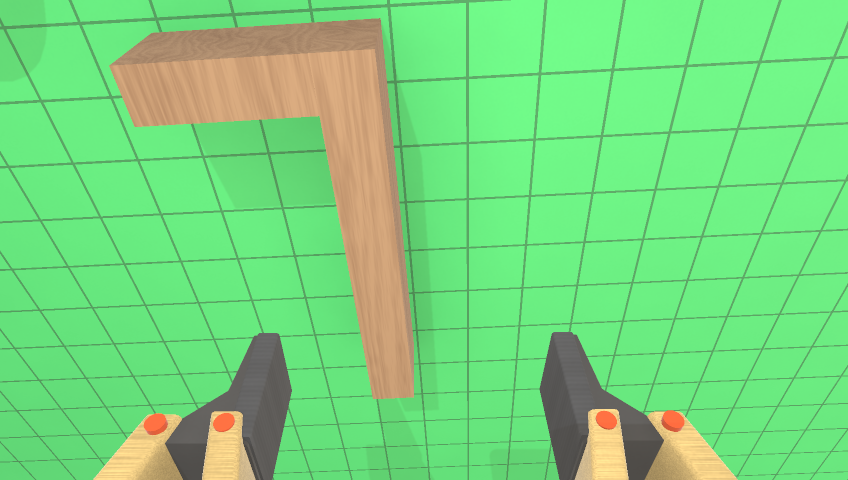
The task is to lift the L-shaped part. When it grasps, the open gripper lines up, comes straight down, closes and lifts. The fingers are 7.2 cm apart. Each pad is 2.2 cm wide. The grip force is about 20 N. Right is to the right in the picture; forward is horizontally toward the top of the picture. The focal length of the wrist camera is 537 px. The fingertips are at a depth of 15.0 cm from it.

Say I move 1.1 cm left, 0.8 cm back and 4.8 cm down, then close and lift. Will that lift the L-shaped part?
Yes
